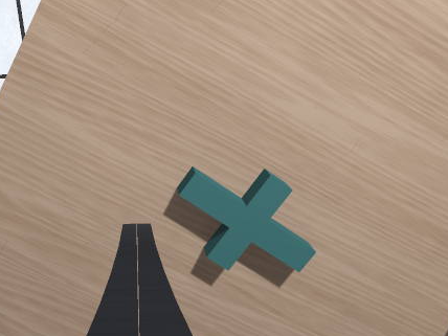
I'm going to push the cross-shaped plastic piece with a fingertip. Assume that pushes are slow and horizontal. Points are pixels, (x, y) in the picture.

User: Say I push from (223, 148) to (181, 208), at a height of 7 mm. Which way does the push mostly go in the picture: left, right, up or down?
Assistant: down

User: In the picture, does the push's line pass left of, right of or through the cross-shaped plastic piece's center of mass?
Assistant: Left of it

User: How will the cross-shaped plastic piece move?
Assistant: It slides, and turns counterclockwise by about 30° (seen from above).
